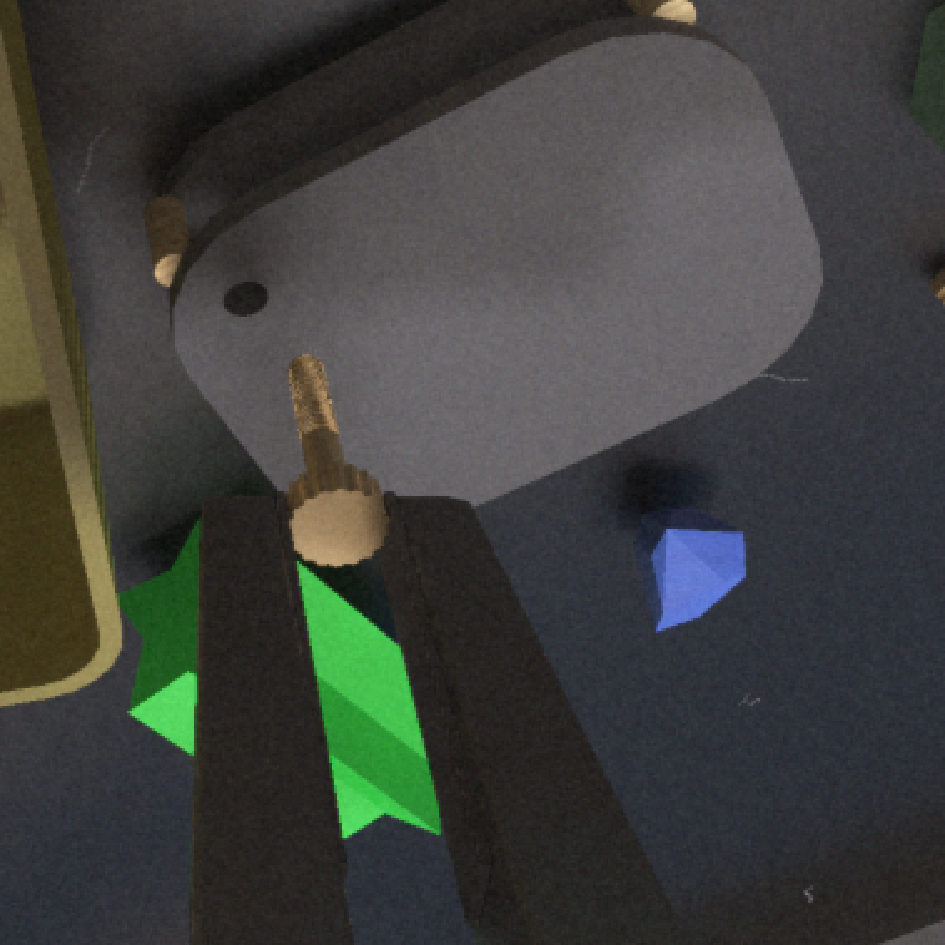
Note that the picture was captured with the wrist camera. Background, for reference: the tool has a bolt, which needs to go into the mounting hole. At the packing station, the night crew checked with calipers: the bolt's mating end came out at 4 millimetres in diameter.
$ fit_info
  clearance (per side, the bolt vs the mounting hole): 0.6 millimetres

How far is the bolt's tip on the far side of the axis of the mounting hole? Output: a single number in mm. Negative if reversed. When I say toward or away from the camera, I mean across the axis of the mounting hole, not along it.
1.2

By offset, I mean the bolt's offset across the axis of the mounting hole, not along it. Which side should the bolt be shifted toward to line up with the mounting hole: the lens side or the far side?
the lens side

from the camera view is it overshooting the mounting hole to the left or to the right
to the right

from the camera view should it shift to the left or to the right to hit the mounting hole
to the left

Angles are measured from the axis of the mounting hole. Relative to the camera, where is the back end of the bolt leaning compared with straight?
Toward the camera

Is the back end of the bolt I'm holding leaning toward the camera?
Yes.
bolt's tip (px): (305, 368)
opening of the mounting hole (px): (246, 299)
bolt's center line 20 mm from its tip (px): (331, 496)
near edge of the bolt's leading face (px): (301, 354)
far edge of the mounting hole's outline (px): (250, 315)
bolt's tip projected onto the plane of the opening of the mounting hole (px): (283, 296)
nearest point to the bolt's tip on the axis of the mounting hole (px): (266, 371)
